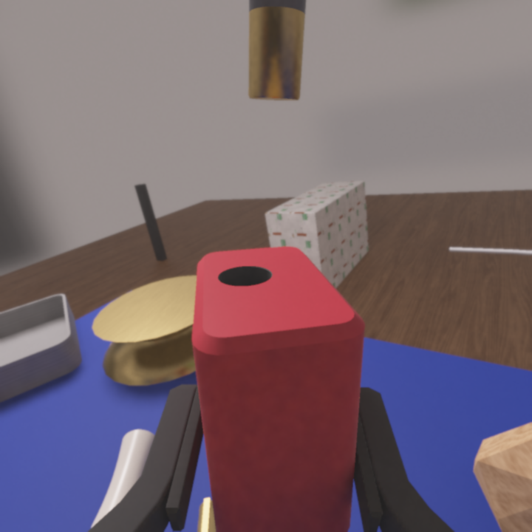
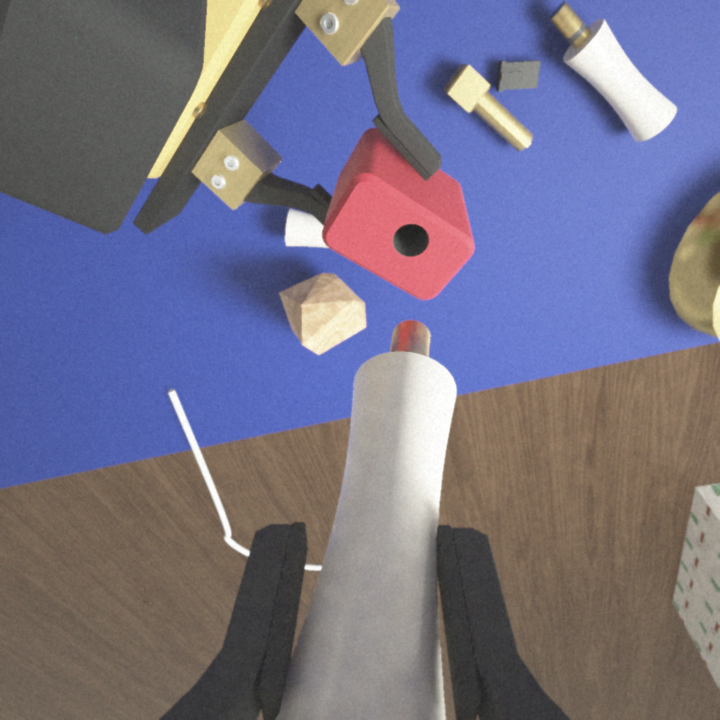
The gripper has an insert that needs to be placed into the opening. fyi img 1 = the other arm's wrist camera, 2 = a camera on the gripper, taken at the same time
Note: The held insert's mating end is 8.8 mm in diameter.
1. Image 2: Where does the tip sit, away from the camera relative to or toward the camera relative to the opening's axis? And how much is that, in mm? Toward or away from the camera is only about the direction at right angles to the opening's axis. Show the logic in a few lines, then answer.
Image 2: tip at (411, 334), opening at (410, 240)
Image 1: tip at (274, 99), opening at (245, 275)
Let g be the gap along the axis, d the offset away from image 2's camera, and s the offset to the right in image 2
s ≈ -0.1 mm
In image 2 it looks 21.4 mm out along the axis: 0.46 g + 0.89 d = 21.4
In image 1 it looks 29.8 mm out along the axis: 0.93 g + 0.24 d + 0.28 s = 29.8
Solving: g = 29.8 mm, d = 8.6 mm
Answer: 8.6 mm away
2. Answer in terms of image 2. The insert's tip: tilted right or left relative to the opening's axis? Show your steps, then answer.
Tip at (411, 334)
50 mm back along its center line: (384, 535)
If it were straight, that would be at (413, 538)
The difference has a component of 29.5 px left
At about 6.51 px/mm, that's 29.5 / 6.51 = 4.5 mm
Its back end leans asin(4.5 / 50) = 5° that way, so its tip points right
Answer: right
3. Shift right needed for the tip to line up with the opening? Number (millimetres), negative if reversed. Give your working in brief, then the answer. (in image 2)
Tip at (411, 334), opening at (410, 240)
Gap along the axis ≈ 29.9 mm
Pushed straight in, it lands at (410, 268)
Its miss has a component of 0.3 px left
Scale that way ≈ 3.61 px/mm
Offset = 0.3 / 3.61 = 0.1 mm
Answer: 0.1
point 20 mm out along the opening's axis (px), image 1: (238, 162)
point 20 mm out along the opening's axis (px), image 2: (411, 280)
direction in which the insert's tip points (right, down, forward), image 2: [0.16, -0.65, 0.74]
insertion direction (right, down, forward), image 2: [0.07, -0.66, 0.75]
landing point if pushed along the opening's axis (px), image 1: (277, 263)
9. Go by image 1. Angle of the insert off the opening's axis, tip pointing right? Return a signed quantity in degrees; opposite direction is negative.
-3
